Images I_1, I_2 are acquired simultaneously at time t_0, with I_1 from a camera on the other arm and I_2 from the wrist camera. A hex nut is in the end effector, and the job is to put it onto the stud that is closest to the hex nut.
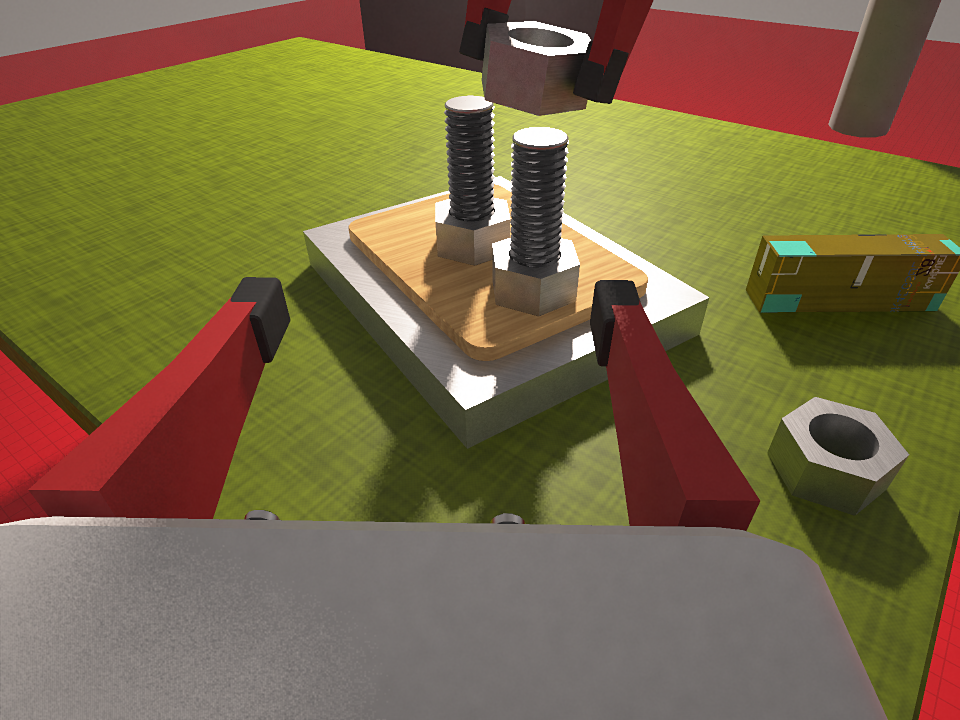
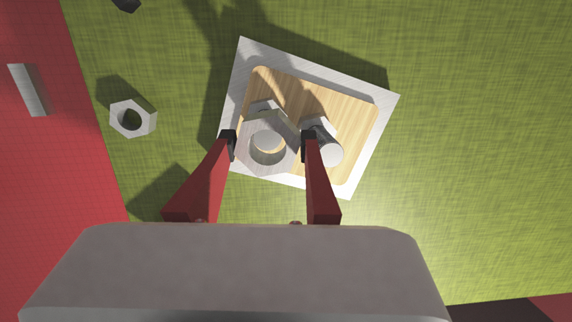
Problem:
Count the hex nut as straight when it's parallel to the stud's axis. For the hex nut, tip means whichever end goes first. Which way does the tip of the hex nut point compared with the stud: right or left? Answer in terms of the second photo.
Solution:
Right
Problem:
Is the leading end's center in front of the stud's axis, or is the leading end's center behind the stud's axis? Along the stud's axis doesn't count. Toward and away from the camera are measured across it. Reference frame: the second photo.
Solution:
In front
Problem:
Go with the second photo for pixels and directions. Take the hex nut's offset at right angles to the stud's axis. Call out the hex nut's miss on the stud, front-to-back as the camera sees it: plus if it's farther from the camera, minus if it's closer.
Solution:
-5.1 mm
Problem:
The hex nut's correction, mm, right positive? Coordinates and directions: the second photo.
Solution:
-1.6 mm
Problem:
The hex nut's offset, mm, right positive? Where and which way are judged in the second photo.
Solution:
1.6 mm
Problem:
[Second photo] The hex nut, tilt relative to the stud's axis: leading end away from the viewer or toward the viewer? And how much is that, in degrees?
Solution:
Toward, 2°
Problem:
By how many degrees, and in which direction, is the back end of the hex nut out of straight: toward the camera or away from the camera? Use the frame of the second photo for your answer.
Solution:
2°, away from the camera
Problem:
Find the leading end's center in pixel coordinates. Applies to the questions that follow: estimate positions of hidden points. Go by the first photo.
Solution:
[532, 94]
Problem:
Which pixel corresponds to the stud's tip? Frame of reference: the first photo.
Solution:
[540, 136]
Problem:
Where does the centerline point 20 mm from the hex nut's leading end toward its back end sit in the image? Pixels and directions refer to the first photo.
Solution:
[540, 38]
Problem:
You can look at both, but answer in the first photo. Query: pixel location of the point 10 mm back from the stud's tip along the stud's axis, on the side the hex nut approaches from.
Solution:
[541, 110]
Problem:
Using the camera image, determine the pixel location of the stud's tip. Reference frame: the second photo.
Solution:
[267, 137]
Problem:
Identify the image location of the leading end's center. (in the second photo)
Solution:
[269, 137]
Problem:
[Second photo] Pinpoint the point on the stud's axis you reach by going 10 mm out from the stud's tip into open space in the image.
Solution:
[267, 141]
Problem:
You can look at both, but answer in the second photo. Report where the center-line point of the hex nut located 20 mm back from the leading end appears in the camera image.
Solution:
[267, 148]
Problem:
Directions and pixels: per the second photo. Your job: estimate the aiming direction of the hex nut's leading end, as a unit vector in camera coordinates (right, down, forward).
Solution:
[0.02, -0.42, 0.91]
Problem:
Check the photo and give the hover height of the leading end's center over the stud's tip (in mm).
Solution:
17.0 mm
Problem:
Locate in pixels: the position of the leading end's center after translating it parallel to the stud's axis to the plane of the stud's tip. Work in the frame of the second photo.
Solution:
[268, 131]
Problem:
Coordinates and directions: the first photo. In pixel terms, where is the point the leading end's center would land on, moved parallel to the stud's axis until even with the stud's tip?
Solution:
[530, 138]
